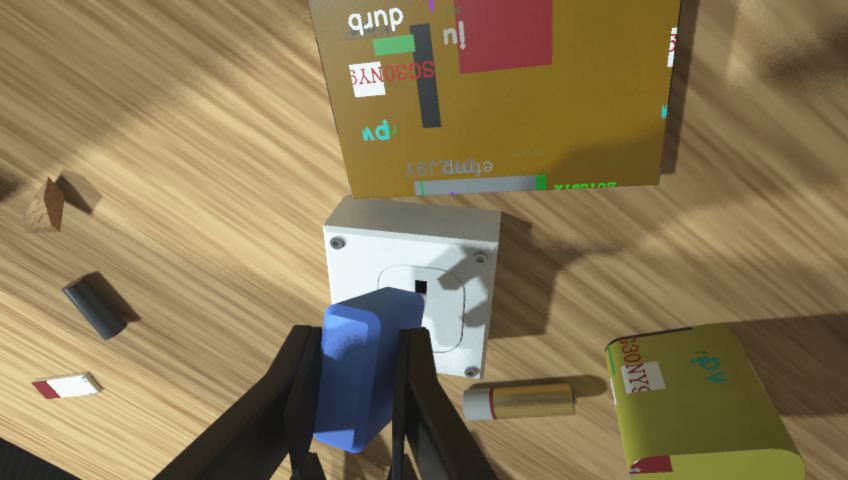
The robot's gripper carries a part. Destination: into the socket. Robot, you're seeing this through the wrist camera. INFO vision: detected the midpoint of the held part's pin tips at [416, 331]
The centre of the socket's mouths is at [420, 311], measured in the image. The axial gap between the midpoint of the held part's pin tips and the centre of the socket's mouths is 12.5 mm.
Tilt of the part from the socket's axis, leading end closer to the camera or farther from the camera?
farther

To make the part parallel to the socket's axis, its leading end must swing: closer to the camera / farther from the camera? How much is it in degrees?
closer, 25 degrees

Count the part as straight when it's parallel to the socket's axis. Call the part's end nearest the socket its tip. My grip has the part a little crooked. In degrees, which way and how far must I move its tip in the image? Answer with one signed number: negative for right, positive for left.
16°

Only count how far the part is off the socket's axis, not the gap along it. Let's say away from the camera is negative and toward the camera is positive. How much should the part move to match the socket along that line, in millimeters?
-0.9 mm

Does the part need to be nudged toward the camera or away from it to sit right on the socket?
Away from it

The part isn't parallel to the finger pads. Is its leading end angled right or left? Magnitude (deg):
right, 20 degrees

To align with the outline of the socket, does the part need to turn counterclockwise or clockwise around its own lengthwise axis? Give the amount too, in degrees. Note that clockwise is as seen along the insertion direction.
counterclockwise, 1 degree

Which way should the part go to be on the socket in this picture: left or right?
left

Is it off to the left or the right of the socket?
right
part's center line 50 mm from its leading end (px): [349, 375]
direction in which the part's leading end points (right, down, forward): [0.34, -0.05, 0.94]
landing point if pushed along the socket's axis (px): [422, 309]
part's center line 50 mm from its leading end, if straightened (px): [381, 456]
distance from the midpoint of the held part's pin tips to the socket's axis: 1.1 mm
